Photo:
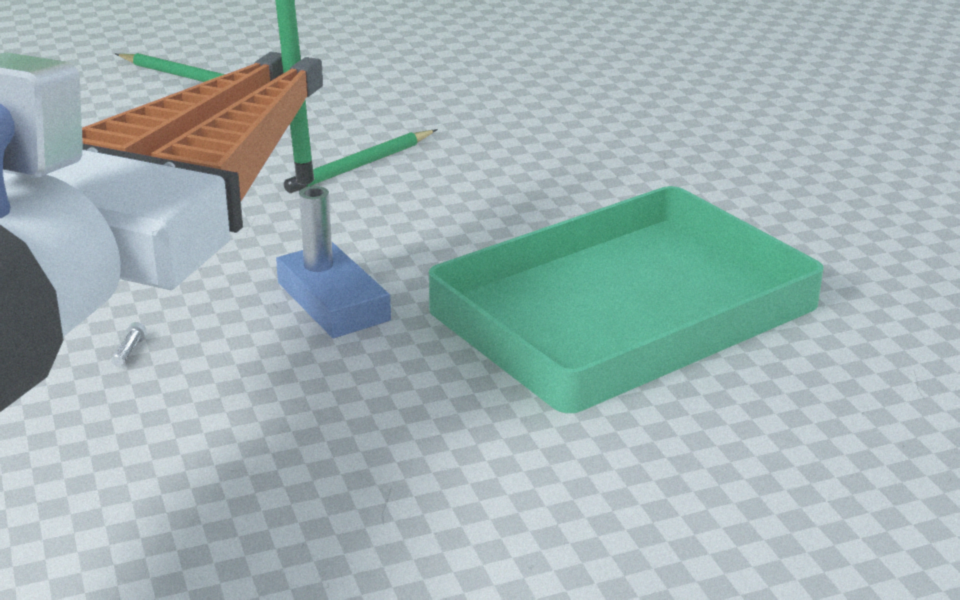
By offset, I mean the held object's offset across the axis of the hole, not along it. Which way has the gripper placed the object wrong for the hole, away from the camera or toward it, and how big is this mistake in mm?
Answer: Toward the camera, 5.4 mm.

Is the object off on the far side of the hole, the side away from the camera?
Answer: No

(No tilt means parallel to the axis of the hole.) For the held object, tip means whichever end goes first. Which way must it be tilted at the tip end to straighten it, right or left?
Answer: left

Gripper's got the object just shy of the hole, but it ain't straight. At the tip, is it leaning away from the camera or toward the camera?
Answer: Toward

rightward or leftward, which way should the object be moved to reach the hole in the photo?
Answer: rightward

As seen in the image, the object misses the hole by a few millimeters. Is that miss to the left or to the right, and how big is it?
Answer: To the left, 3.7 mm
